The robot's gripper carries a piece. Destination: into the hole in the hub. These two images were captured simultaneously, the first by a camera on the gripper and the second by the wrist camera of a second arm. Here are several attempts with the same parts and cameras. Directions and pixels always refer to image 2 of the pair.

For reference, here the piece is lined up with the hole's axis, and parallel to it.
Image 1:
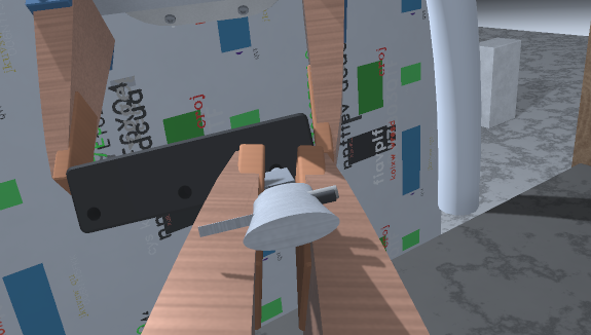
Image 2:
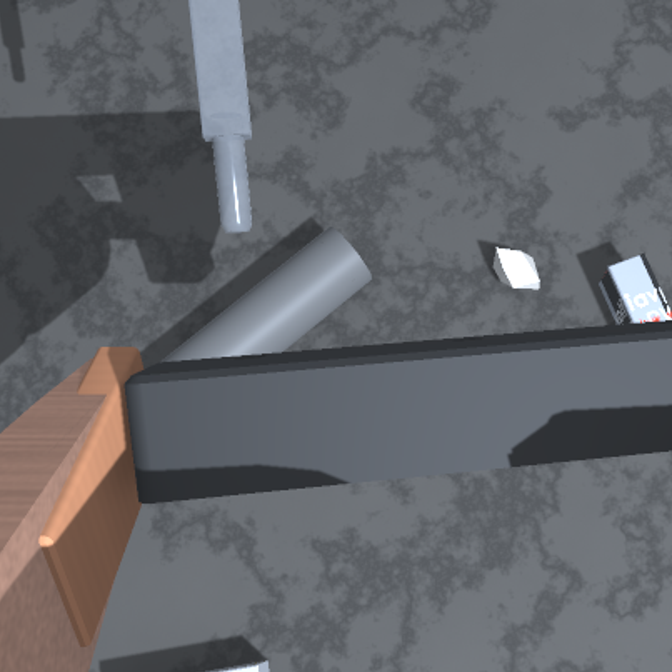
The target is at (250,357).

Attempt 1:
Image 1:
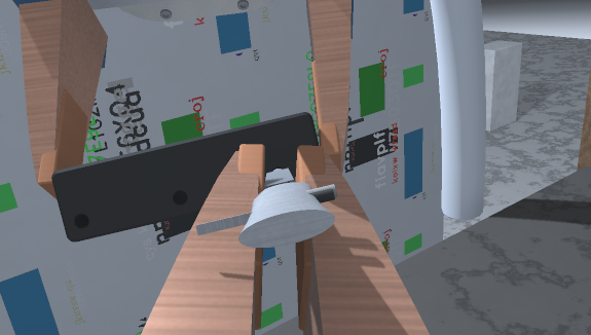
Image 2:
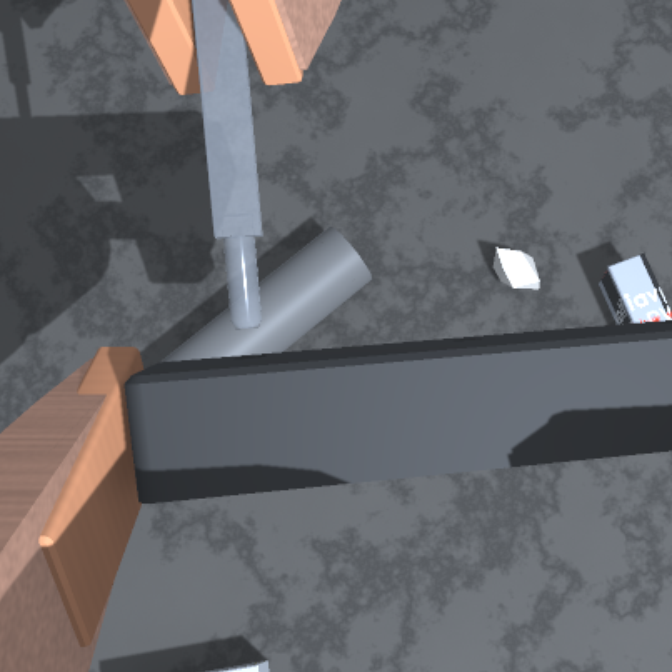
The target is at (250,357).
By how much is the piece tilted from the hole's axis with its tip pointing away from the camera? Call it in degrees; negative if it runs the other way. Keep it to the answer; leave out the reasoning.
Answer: 0
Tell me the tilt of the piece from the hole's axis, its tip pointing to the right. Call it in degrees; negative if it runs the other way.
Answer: -1
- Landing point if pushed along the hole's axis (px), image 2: (250,357)

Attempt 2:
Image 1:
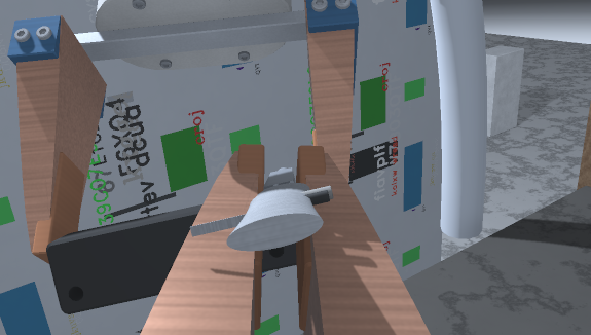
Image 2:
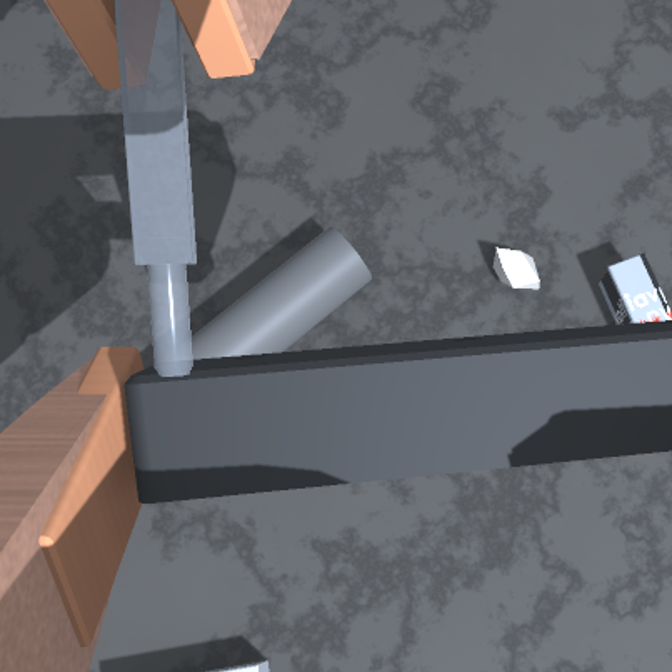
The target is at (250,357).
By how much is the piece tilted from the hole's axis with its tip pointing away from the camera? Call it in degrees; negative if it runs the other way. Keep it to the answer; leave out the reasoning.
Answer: +1
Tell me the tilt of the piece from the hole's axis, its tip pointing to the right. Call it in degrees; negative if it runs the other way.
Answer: -2
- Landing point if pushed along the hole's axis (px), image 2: (174,376)

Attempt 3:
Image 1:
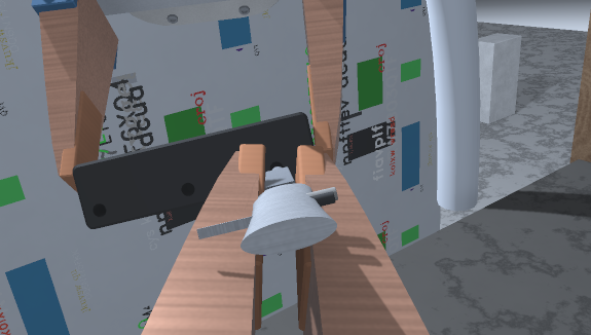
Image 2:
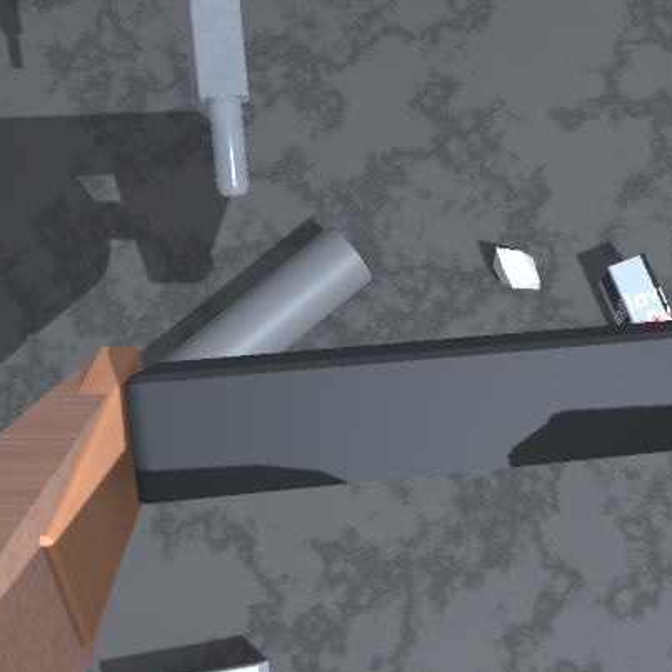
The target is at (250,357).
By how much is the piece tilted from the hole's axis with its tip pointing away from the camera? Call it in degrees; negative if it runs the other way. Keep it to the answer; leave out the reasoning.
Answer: 0
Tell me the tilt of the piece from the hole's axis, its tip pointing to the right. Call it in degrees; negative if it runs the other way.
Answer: 0
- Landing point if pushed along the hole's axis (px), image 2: (250,357)

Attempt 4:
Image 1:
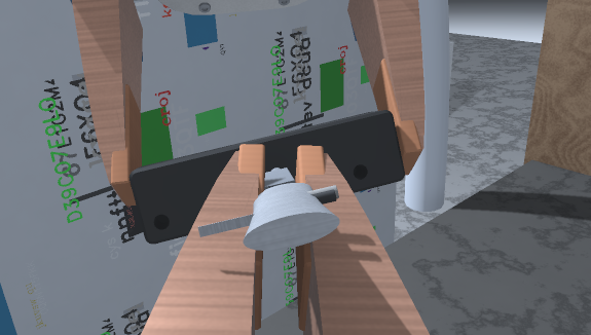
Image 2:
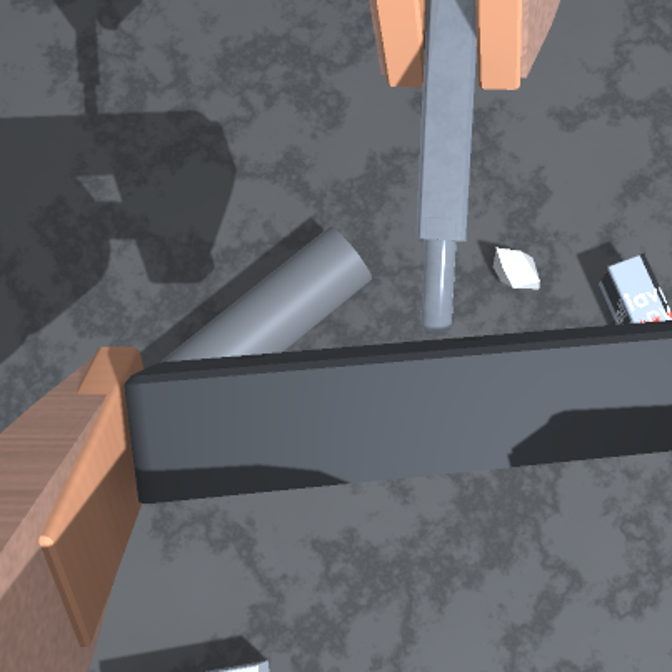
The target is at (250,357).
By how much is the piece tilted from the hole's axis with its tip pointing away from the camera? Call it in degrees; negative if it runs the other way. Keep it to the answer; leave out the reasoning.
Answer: +2
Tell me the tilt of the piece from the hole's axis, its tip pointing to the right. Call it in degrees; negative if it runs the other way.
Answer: -7
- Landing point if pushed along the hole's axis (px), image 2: (436,344)

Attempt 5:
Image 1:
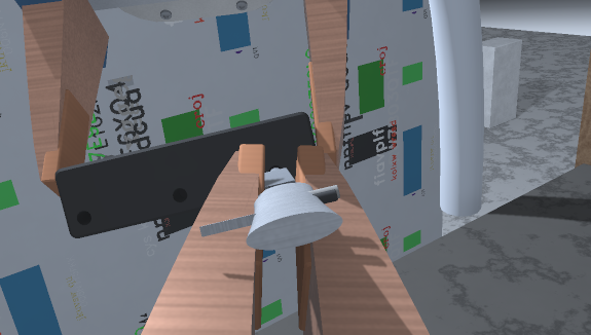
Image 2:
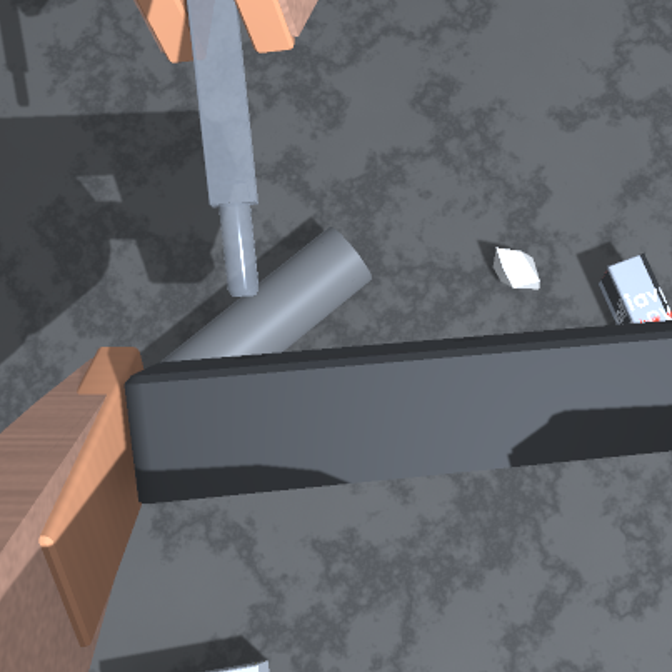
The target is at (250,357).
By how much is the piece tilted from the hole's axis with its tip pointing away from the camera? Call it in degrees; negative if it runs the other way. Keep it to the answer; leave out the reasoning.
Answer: 0
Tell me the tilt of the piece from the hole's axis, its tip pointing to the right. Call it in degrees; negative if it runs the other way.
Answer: 0
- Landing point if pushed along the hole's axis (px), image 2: (250,357)
